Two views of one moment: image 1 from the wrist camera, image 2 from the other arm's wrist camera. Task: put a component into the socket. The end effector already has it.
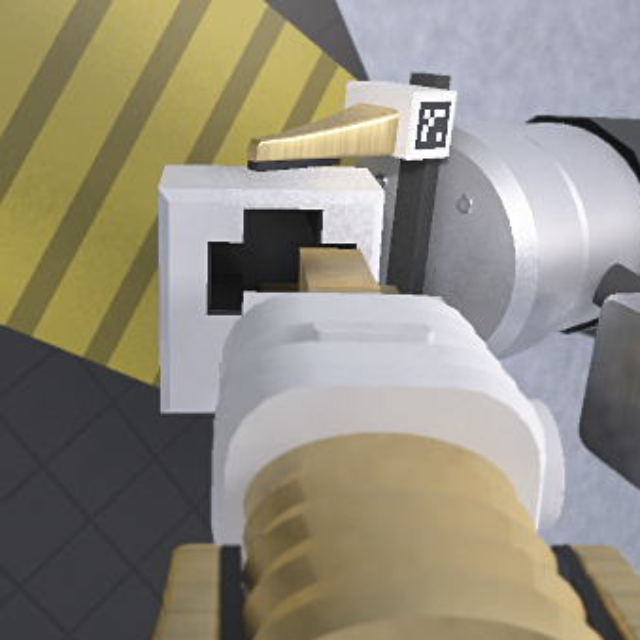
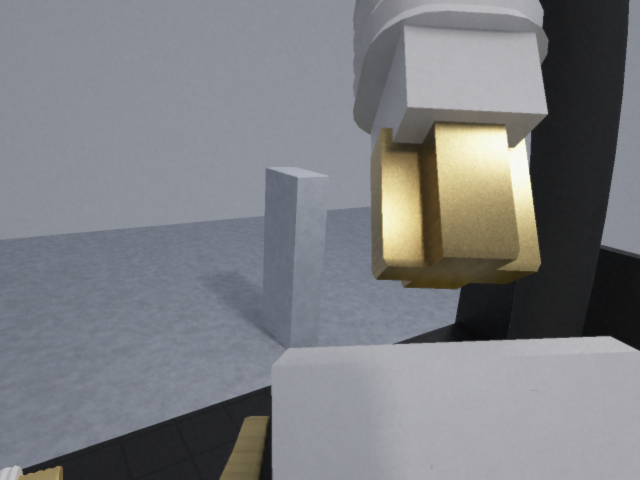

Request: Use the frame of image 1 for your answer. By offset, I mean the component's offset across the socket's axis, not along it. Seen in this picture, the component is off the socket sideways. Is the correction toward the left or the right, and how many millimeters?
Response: Toward the left, 7.5 mm

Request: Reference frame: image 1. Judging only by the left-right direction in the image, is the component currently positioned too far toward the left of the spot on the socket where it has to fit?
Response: No

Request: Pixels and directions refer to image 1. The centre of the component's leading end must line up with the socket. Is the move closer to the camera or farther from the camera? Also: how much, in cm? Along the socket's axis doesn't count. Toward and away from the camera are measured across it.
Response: closer, 0.44 cm

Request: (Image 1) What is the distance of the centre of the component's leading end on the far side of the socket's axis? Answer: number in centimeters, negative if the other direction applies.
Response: 0.44

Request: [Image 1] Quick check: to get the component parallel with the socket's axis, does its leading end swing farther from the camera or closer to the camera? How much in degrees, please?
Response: closer, 4 degrees

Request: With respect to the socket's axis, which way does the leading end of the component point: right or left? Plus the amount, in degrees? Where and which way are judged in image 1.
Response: right, 1 degree

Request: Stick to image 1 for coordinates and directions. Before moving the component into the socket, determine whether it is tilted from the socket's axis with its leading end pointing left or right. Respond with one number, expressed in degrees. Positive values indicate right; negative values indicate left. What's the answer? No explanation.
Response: 1
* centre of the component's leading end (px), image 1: (326, 310)
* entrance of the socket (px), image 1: (280, 279)
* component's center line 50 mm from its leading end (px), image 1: (359, 430)
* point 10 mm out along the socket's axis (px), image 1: (284, 297)
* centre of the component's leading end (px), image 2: (451, 275)
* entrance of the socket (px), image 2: (453, 343)
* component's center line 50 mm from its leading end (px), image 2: (435, 49)
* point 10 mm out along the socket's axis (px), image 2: (447, 291)
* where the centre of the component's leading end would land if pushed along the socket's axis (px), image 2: (459, 342)
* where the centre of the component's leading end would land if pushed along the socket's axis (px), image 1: (319, 289)

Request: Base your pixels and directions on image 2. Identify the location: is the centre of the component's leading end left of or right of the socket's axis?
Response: right

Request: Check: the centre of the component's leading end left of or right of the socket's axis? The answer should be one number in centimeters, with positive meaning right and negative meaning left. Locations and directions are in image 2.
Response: 0.09

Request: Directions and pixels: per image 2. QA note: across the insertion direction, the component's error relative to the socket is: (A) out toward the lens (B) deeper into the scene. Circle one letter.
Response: A
